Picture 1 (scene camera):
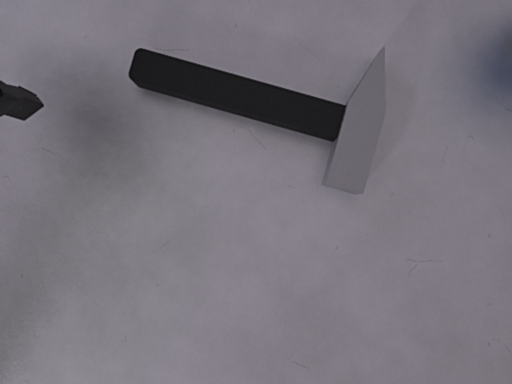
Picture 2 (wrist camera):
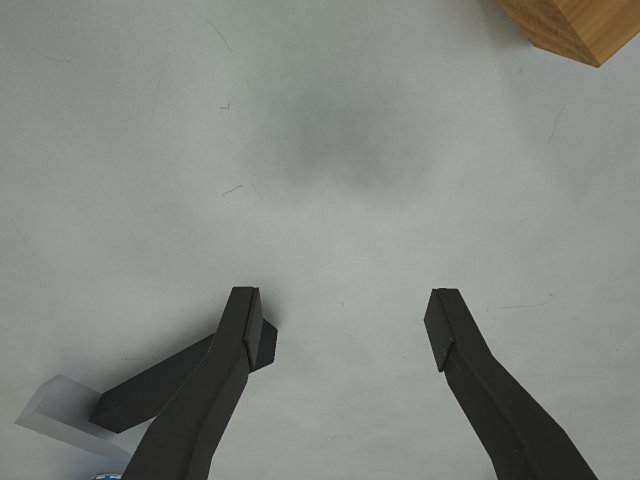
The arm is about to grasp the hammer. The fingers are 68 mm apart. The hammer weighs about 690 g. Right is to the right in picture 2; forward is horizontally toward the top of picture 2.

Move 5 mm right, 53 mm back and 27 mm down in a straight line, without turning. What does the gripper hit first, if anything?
Nothing
